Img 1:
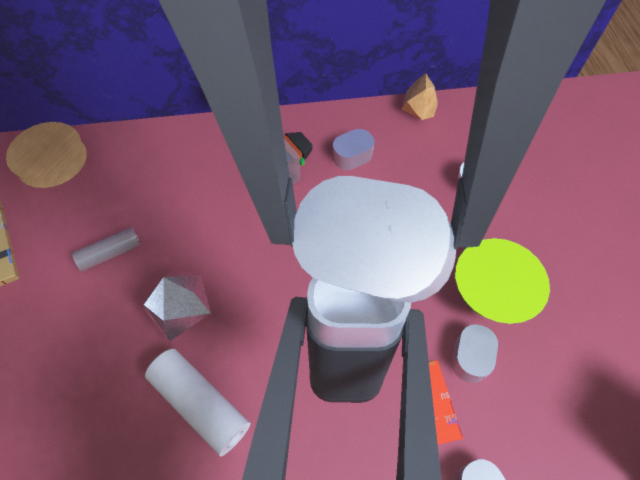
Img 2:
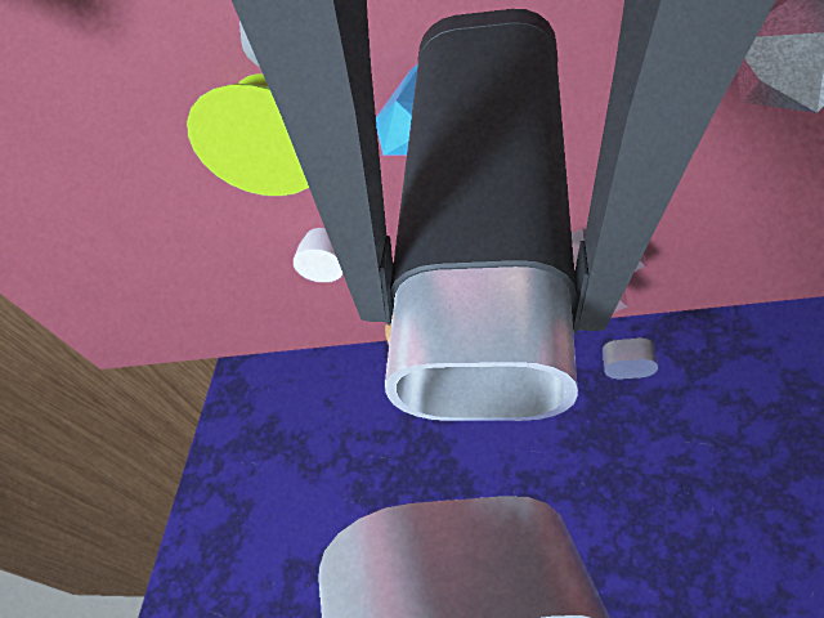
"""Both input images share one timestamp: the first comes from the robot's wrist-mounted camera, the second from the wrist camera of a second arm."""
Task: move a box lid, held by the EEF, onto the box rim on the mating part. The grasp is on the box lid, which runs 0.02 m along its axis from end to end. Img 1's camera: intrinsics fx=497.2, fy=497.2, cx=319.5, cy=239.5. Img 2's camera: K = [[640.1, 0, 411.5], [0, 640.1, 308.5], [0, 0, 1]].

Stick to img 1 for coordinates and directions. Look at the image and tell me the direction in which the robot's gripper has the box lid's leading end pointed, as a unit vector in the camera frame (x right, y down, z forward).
[0.33, 0.17, 0.93]
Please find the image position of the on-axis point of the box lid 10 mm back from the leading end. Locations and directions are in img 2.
x=460, y=615
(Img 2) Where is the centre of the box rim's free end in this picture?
x=479, y=393
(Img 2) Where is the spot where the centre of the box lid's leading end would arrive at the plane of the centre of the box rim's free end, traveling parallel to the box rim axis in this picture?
x=452, y=400
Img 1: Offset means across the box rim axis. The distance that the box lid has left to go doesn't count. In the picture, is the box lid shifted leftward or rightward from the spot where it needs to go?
It's shifted rightward.
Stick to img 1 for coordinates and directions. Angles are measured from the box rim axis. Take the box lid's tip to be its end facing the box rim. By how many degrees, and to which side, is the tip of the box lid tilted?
14° to the right
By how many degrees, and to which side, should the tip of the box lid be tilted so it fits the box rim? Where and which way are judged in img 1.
14° to the left
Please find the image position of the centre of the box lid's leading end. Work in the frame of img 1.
x=383, y=247
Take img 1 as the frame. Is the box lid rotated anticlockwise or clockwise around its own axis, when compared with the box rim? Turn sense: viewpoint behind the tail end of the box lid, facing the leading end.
Clockwise
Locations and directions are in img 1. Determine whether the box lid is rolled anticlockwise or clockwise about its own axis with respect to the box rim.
Clockwise
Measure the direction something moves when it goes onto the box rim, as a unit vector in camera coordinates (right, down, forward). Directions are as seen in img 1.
[0.00, 0.50, 0.86]
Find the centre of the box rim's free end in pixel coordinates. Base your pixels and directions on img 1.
x=359, y=295
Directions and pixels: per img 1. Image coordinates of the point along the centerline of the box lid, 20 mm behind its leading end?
x=367, y=235
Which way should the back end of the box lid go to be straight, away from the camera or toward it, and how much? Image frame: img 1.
Away from the camera, 24 degrees.
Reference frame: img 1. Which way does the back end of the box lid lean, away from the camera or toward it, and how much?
Toward the camera, 24 degrees.
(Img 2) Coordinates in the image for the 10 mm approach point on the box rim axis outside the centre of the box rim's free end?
x=478, y=444
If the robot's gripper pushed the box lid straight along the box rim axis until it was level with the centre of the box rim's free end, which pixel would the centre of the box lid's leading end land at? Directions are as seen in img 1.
x=374, y=288
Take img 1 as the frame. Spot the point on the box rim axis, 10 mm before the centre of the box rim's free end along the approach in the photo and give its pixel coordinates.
x=361, y=283
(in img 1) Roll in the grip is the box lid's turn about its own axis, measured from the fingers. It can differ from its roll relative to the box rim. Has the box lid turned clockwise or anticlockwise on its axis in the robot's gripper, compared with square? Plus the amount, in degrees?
Clockwise, 13 degrees
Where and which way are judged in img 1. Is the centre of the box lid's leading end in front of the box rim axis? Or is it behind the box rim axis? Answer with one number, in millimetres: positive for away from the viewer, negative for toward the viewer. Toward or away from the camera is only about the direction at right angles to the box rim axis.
3.8
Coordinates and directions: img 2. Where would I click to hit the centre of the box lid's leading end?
x=445, y=559
